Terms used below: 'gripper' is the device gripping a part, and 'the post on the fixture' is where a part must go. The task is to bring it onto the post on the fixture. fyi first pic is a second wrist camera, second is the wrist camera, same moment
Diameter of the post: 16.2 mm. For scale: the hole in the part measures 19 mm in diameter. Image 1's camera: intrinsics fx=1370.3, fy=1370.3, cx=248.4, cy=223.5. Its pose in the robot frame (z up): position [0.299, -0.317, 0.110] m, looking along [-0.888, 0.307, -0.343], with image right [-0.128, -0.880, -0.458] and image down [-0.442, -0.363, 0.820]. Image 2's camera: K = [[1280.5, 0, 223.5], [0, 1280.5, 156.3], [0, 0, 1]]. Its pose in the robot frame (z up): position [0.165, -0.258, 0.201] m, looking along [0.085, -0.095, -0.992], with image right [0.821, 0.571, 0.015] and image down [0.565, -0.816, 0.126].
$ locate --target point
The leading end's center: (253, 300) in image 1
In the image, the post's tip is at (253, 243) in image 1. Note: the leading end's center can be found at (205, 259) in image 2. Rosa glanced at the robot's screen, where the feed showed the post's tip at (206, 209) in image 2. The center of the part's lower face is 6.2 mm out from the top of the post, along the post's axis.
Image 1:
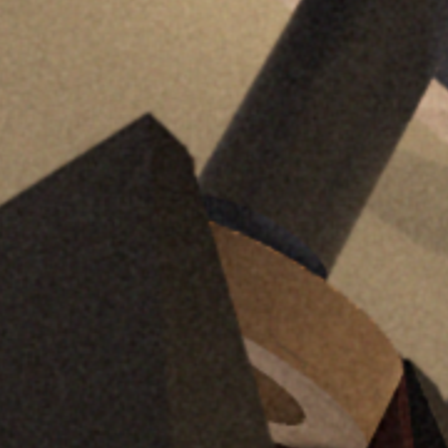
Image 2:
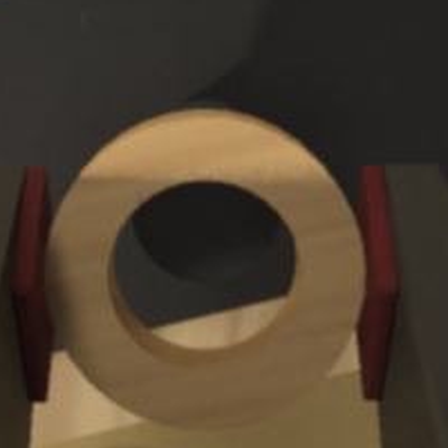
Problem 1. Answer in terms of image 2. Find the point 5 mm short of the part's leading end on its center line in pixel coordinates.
(205, 269)
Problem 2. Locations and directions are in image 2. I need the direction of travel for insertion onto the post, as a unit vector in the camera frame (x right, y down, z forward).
[-0.02, -0.13, 0.99]
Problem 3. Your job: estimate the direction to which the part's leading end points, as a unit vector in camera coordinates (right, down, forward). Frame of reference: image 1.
[0.46, -0.82, 0.34]
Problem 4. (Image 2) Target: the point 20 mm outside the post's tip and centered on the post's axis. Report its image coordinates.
(206, 245)
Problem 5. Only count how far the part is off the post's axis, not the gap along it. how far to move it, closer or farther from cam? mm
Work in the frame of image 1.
farther, 3.3 mm
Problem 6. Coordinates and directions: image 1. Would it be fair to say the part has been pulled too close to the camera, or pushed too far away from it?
pulled
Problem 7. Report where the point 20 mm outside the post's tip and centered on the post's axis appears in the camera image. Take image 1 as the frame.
(155, 420)
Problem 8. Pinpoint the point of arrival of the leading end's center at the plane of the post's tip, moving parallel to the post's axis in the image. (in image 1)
(282, 246)
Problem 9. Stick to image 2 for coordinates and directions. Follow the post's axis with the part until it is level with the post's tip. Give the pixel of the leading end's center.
(205, 247)
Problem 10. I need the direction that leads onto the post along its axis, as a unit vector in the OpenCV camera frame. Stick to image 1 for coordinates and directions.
[0.46, -0.82, 0.34]
